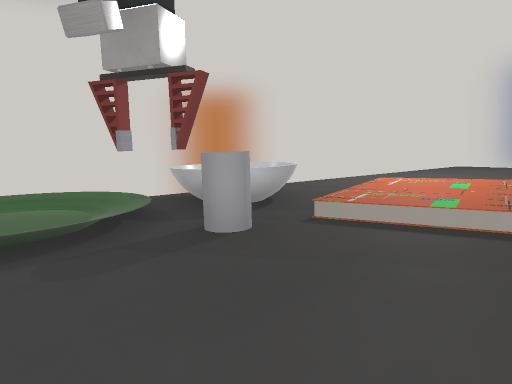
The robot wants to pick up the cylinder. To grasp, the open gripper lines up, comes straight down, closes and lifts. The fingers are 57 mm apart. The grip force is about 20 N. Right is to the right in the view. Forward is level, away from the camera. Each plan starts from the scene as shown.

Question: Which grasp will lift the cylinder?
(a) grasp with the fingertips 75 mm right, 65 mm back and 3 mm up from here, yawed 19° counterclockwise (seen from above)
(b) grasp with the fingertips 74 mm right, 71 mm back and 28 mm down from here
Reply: (b)

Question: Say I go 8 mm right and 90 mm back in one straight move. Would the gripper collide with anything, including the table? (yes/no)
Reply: no

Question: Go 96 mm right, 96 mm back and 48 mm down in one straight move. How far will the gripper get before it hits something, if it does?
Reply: About 46 mm
